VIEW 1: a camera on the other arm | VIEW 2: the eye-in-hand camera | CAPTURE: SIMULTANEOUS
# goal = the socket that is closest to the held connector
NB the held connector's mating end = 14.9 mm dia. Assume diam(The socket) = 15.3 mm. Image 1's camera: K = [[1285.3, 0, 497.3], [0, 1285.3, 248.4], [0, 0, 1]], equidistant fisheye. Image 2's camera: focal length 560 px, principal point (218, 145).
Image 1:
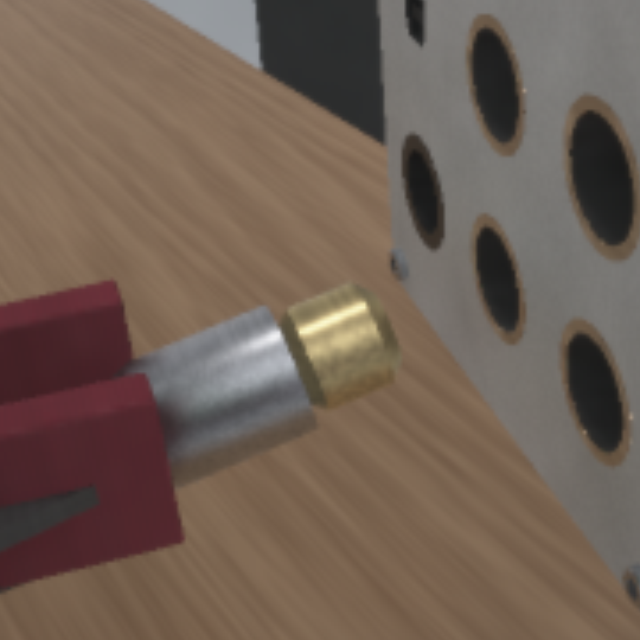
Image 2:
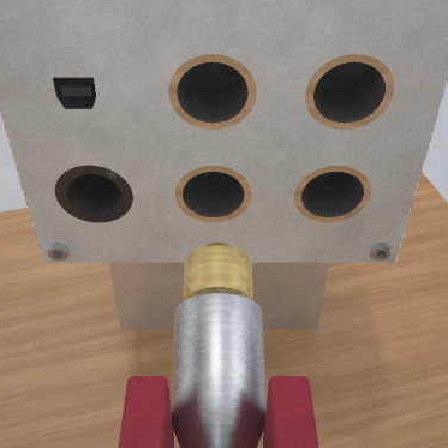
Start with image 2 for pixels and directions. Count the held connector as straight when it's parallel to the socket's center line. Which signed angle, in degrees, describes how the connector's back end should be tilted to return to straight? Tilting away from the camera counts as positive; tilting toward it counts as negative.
-11°
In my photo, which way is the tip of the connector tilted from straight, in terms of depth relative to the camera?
Toward the camera
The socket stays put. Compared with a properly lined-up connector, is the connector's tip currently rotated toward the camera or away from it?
The tip is rotated 11° toward the camera.
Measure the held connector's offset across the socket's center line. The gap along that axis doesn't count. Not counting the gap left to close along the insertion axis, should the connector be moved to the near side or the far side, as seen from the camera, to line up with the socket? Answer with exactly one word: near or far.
near
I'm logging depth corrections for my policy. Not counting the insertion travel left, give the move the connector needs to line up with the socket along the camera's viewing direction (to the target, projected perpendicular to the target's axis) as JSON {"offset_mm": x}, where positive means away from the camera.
{"offset_mm": -2}
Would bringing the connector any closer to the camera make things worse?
No
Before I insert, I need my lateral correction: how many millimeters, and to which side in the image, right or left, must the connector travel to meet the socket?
1 mm, left
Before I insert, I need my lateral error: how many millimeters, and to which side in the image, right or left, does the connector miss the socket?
1 mm, right
